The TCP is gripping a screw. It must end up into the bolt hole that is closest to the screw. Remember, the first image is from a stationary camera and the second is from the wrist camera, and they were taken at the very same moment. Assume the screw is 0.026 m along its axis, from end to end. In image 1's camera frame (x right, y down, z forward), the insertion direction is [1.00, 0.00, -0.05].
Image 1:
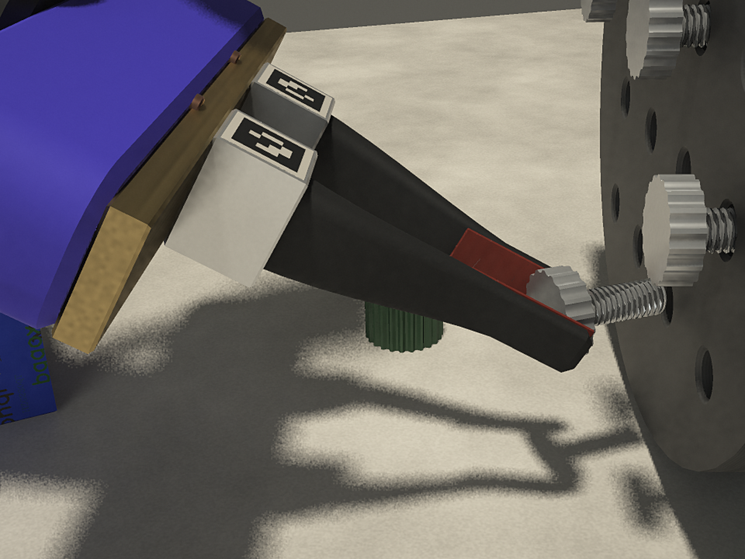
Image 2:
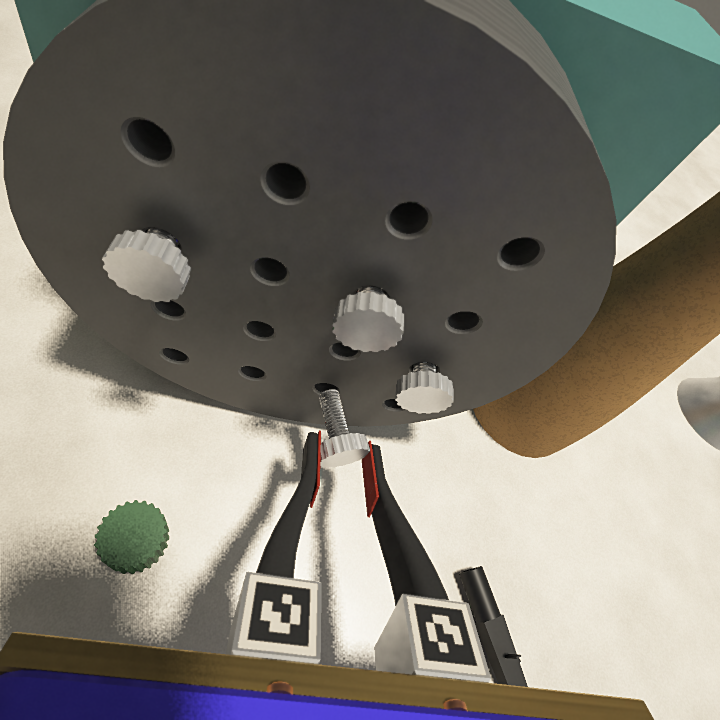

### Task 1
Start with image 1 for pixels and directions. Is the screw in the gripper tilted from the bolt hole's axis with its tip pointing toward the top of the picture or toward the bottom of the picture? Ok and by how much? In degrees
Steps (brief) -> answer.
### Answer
Tip at [656, 295]
20 mm back along its center line: [571, 311]
If it were straight, that would be at [561, 295]
The difference has a component of 15.6 px toward the bottom of the picture
At about 4.8 px/mm, that's 15.6 / 4.8 = 3.2 mm
Its rear end leans asin(3.2 / 20) = 9° that way, so its tip points toward the top of the picture
Final answer: Up, 9°
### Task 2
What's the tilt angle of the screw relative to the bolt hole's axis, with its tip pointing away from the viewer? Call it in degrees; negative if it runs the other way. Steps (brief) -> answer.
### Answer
If it were straight, the screw would be seen about 76° from end-on
It's seen about 58° from end-on
Its rear end leans 76 - 58 = 18° toward the viewer, so its tip points away from the viewer
Final answer: +18
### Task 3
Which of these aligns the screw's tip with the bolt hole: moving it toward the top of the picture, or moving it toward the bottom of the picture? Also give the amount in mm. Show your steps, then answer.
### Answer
Tip at [656, 295], bolt hole at [666, 302]
Gap along the axis ≈ 2.4 mm
Pushed straight in, it lands at [668, 295]
Its miss has a component of 6.6 px toward the top of the picture
Scale that way ≈ 4.72 px/mm
Offset = 6.6 / 4.72 = 1.4 mm
Final answer: Down, 1.4 mm
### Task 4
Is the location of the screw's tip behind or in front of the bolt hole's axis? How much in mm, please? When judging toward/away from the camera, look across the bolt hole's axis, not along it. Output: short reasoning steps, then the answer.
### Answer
Image 1: tip at [656, 295], bolt hole at [666, 302]
Image 2: tip at [328, 393], bolt hole at [326, 390]
Let g be the gap along the axis, d the offset away from image 1's camera, and s the offset downward in image 1
s ≈ -1.4 mm
In image 1 it looks 1.9 mm out along the axis: 0.97 g + 0.25 d = 1.9
In image 2 it looks 1.2 mm across the axis (right is positive): -0.95 d + 0.32 s = 1.2
Solving: g = 2.4 mm, d = -1.7 mm
Final answer: In front, 1.7 mm
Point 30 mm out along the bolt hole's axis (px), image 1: [524, 302]
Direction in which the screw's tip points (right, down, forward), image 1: [0.95, -0.16, 0.26]
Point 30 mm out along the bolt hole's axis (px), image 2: [315, 464]
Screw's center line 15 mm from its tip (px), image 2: [337, 430]
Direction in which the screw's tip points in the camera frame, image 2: [-0.24, -0.85, 0.46]
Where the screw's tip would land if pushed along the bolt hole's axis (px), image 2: [329, 388]
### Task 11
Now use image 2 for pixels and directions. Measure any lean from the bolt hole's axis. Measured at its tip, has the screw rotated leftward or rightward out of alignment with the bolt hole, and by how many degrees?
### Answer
Leftward, 20°
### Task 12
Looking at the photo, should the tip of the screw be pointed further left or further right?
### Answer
It should be pointed further right.
